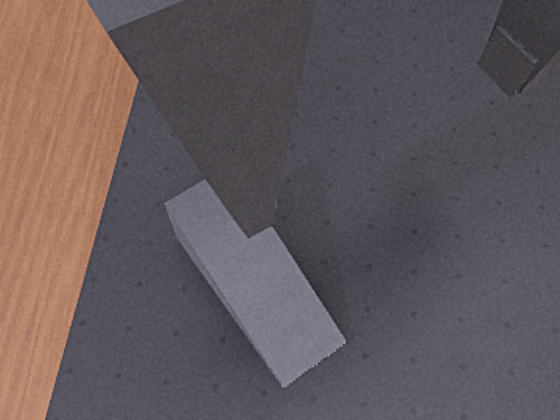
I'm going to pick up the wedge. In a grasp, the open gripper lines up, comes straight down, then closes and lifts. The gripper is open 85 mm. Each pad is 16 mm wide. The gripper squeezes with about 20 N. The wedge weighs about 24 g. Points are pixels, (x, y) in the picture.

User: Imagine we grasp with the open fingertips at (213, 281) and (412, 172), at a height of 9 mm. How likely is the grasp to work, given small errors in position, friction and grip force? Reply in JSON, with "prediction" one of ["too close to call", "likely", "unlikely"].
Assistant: {"prediction": "too close to call"}
